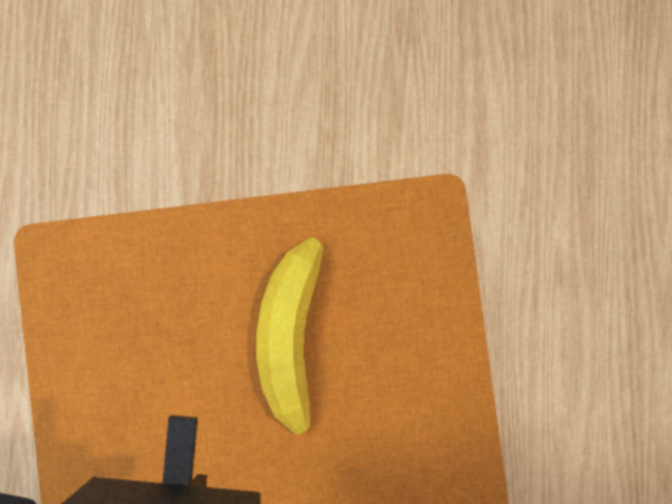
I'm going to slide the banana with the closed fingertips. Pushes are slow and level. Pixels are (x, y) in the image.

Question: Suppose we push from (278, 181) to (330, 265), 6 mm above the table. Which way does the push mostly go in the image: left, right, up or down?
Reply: down

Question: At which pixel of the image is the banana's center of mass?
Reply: (287, 334)

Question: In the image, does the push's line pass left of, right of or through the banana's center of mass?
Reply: Right of it

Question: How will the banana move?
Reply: It slides, and turns clockwise by about 15° (seen from above).
